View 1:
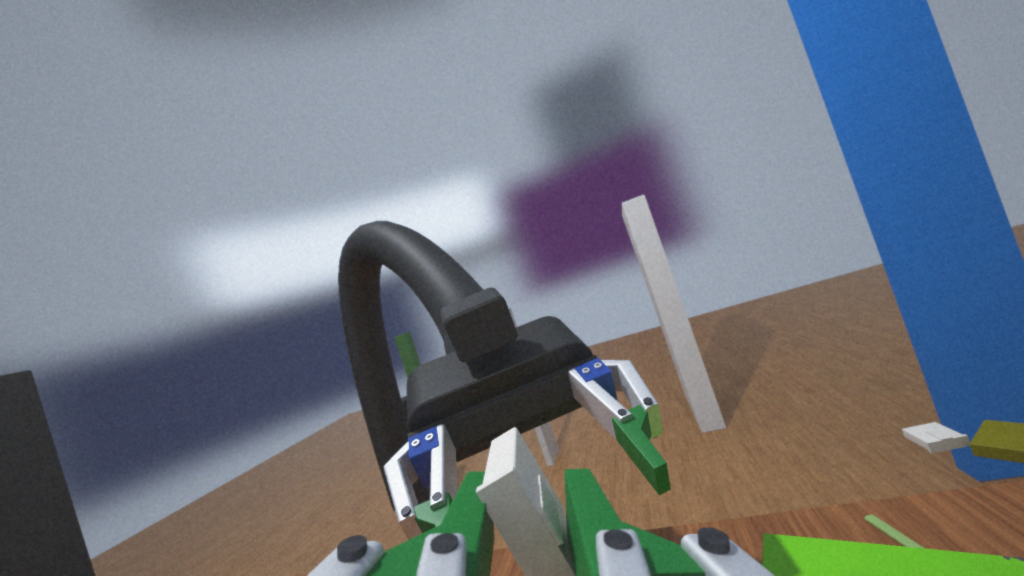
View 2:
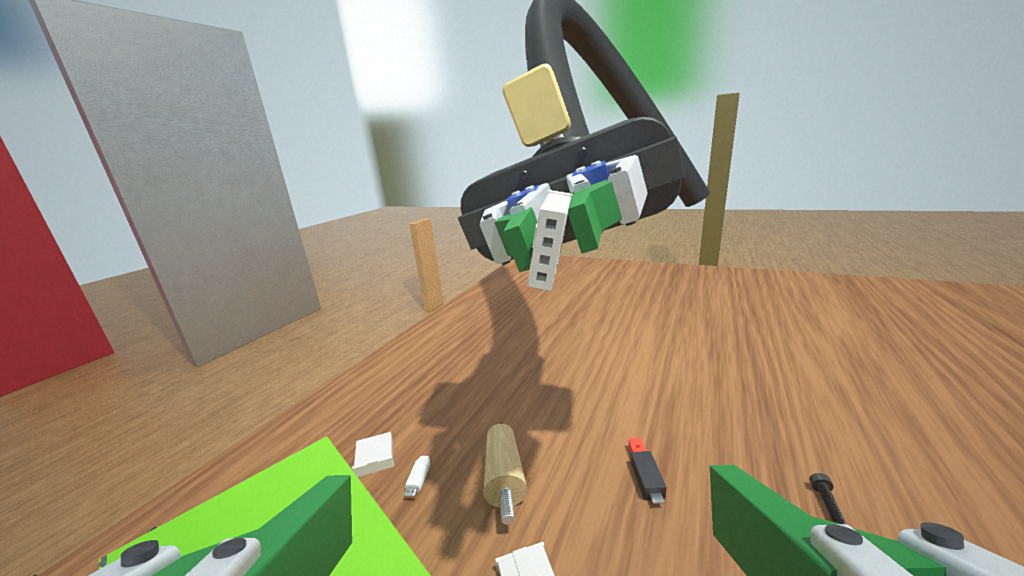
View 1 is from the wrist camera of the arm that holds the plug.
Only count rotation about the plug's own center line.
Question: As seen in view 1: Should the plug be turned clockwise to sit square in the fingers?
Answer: Yes
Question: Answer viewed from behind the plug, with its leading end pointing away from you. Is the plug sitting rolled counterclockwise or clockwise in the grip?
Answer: Counterclockwise
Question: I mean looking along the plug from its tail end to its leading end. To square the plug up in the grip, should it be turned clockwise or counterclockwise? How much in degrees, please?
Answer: Clockwise, 29.0 degrees
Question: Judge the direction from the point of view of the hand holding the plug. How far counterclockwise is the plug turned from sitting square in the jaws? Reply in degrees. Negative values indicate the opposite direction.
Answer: 29.0
